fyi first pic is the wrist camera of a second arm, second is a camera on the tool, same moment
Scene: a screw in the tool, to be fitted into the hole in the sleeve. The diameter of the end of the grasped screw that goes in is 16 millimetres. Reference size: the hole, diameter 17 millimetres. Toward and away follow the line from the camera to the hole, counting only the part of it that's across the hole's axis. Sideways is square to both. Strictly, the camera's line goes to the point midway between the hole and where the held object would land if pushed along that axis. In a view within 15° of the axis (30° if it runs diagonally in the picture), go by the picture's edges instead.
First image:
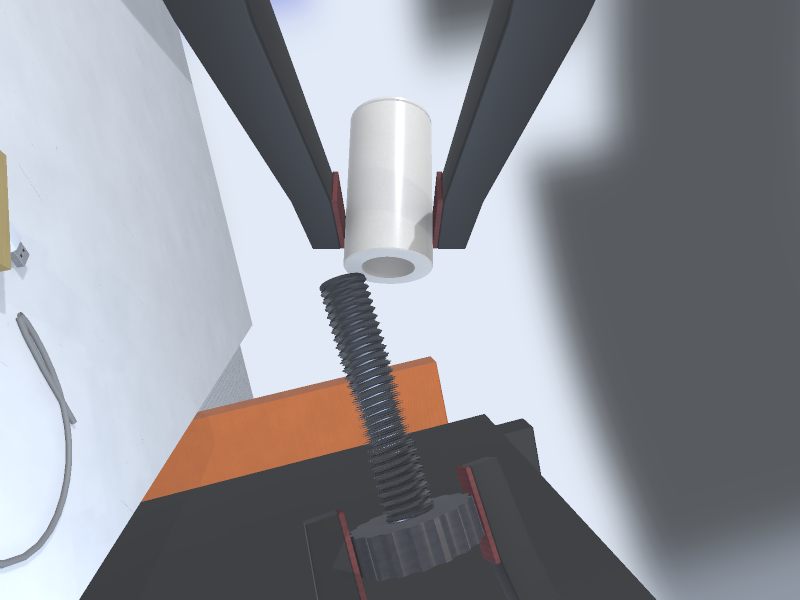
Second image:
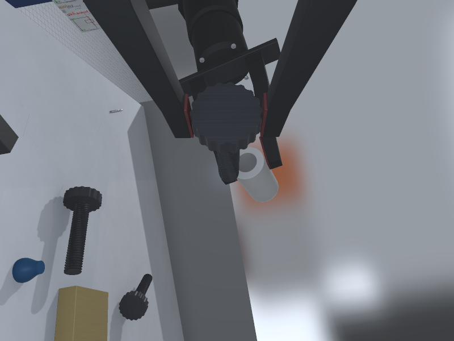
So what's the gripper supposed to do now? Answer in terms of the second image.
Tilt the screw's rear end 14° left and 13° away from the camera, pivoting on its leading end. Move the screw 16.0 mm right. Then slide it straight in.
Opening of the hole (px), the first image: (388, 267)
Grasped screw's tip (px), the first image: (341, 281)
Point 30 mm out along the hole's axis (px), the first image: (386, 360)
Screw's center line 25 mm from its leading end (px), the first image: (363, 354)
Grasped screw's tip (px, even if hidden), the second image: (228, 172)
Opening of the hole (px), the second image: (246, 162)
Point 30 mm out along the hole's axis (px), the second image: (234, 143)
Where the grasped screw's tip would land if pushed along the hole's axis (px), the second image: (230, 174)
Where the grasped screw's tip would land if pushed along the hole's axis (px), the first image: (342, 273)
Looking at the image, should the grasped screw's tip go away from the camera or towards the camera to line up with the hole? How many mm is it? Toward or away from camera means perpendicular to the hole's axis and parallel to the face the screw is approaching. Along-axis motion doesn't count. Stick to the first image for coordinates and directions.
6.3 mm towards
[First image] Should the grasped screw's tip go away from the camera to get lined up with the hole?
No
